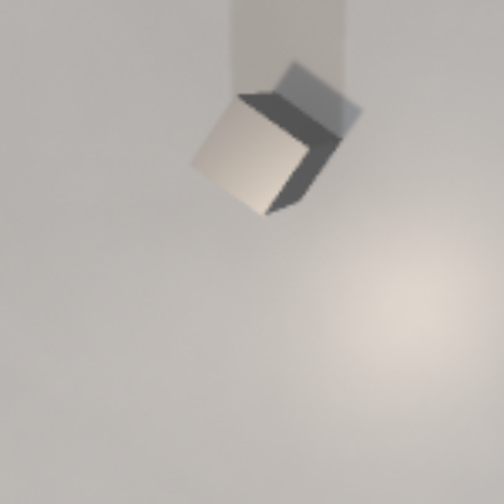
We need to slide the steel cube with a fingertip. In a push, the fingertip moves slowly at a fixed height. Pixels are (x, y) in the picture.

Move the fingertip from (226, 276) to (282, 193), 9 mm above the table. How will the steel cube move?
It slides, and turns counterclockwise by about 25° (seen from above).
